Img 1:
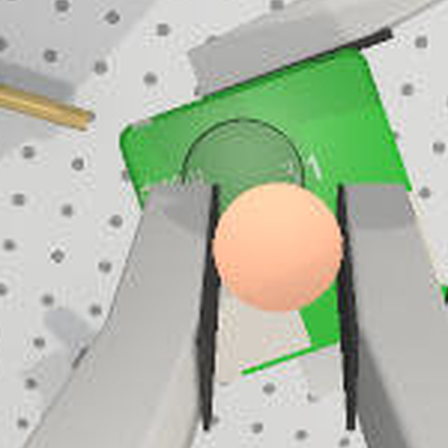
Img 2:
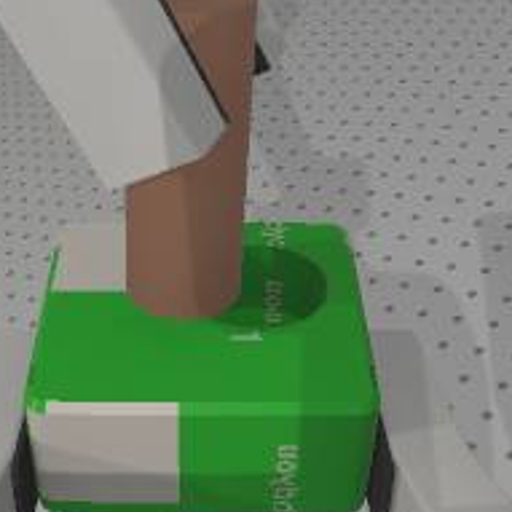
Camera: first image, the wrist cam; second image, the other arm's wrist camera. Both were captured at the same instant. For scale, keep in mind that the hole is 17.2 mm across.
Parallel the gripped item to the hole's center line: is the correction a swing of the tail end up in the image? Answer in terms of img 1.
No

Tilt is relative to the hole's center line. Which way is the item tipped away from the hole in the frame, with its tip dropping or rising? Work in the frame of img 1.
dropping

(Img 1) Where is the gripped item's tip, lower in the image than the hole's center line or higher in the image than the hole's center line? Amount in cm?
0.8 cm lower

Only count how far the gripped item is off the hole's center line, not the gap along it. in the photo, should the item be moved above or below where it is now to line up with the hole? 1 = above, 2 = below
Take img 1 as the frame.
1

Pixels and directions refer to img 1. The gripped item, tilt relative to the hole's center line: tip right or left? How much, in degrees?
1.0° right
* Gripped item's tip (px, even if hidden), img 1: (278, 237)
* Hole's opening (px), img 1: (242, 180)
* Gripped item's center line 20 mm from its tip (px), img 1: (278, 242)
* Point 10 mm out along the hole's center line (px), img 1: (241, 181)
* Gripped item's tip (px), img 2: (183, 285)
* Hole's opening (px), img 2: (257, 284)
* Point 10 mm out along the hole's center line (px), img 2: (260, 214)
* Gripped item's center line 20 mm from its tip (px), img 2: (187, 134)
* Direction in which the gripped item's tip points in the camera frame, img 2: [-0.03, 0.81, 0.59]
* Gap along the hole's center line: 0.1 cm
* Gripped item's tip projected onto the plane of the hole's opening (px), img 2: (183, 294)
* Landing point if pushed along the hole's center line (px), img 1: (278, 236)
